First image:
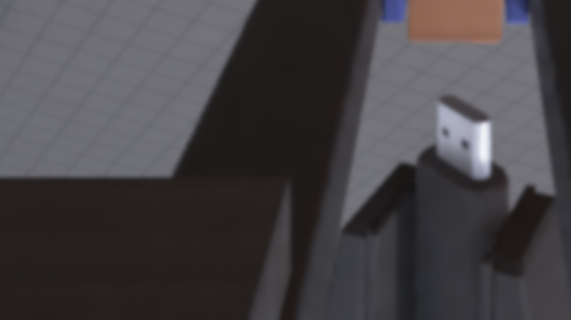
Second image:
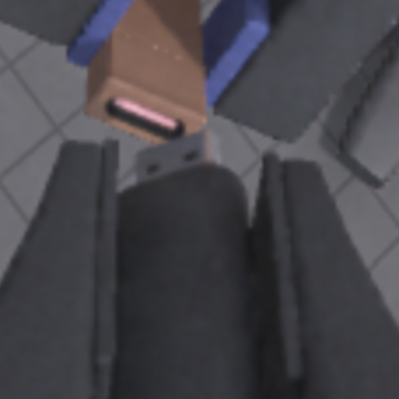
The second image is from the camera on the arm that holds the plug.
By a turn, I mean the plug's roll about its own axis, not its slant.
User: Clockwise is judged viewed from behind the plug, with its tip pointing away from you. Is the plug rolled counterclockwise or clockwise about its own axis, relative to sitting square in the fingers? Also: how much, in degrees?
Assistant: counterclockwise, 28°

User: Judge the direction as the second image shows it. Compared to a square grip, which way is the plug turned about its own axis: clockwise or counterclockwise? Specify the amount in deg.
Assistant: counterclockwise, 28°

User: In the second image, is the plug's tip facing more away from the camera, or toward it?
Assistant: away
